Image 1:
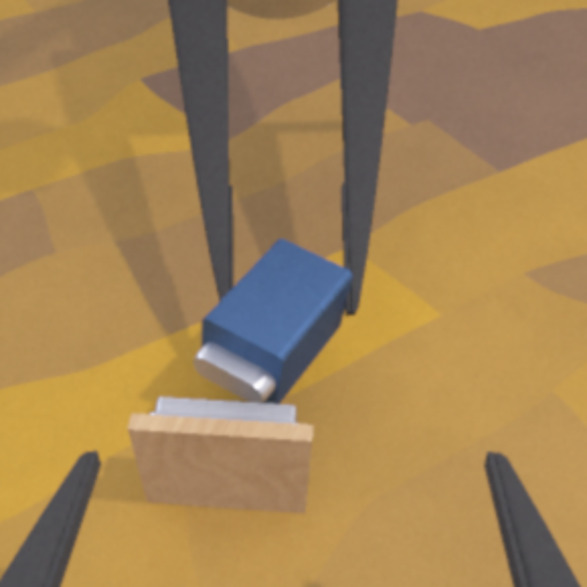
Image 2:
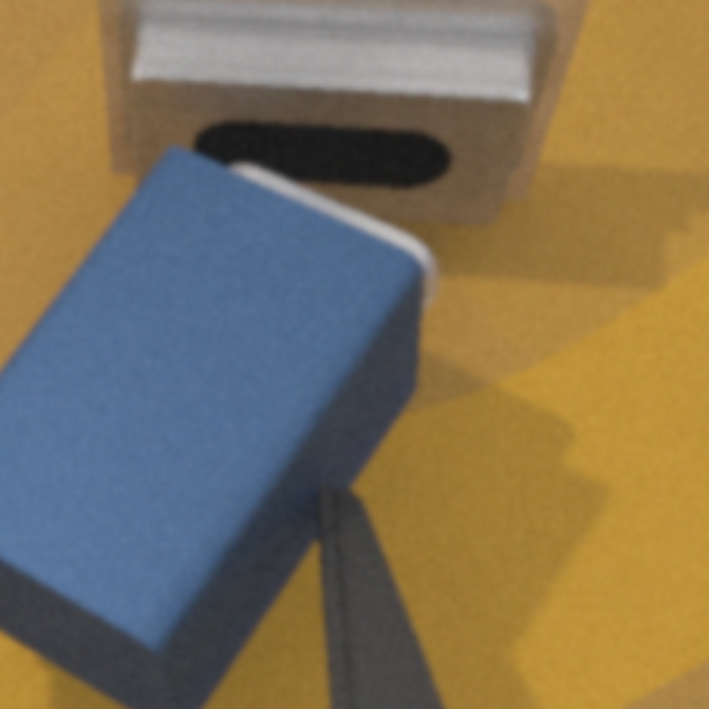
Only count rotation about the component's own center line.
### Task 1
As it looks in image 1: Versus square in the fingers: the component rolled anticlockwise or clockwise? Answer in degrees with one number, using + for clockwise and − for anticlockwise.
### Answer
6

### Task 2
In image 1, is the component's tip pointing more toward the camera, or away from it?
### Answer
Toward

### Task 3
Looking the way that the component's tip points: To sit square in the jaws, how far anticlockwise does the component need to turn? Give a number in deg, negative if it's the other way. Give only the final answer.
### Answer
-6
